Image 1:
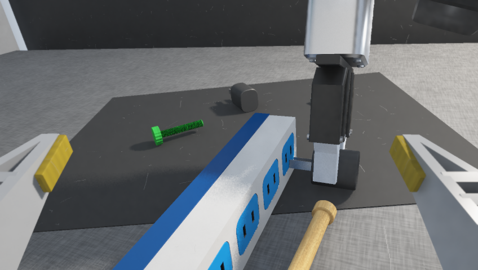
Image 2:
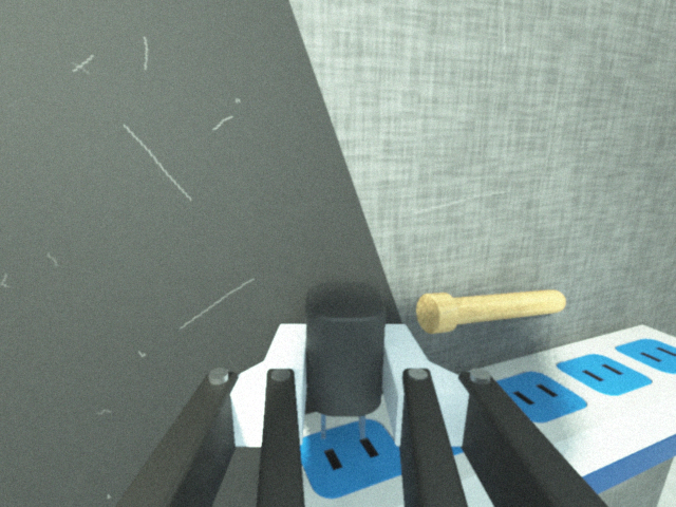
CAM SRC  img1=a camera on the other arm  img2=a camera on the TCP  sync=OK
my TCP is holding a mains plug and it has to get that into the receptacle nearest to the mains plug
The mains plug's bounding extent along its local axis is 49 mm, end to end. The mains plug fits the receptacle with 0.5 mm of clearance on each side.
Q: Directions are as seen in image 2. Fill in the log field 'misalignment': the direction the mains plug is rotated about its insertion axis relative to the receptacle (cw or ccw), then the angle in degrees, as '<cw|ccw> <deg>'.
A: cw 22
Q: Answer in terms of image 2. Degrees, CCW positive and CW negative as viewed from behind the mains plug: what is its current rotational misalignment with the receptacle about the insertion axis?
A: -22°
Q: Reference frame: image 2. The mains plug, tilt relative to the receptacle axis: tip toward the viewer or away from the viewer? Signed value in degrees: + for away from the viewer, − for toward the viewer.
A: 0
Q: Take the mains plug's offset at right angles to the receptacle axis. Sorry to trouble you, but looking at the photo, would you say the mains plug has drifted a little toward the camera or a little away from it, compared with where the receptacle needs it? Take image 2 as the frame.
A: away
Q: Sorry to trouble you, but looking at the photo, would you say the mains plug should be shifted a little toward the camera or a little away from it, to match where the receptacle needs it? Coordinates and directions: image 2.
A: toward
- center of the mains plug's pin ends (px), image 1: x=291, y=162
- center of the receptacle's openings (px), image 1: x=288, y=154
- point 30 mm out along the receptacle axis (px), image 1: x=328, y=158
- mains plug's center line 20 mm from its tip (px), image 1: x=317, y=165
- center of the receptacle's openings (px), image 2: x=351, y=453
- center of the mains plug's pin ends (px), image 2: x=342, y=432
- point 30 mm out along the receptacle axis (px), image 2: x=354, y=371
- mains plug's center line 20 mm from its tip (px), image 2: x=343, y=381
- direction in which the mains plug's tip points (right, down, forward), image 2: [0.00, 0.95, 0.30]
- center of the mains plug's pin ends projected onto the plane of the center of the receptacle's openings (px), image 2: x=342, y=437
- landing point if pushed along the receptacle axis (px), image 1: x=288, y=161
